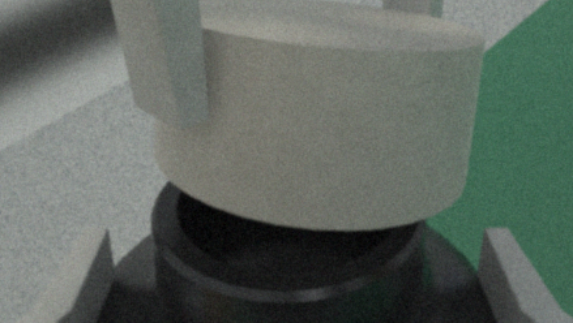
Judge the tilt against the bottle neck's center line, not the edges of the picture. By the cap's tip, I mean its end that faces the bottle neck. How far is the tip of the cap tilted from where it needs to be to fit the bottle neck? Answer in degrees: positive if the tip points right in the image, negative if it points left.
-6°
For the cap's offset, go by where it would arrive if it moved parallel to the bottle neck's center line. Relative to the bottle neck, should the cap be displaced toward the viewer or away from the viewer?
Toward the viewer
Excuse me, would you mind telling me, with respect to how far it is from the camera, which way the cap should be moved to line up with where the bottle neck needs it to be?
Nearer the camera
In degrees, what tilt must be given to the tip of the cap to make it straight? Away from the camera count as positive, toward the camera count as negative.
+7°
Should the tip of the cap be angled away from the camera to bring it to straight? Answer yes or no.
yes
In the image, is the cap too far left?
No
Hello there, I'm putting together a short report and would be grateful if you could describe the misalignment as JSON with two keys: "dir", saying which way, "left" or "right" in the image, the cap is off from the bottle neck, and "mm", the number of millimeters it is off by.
{"dir": "right", "mm": 3.4}
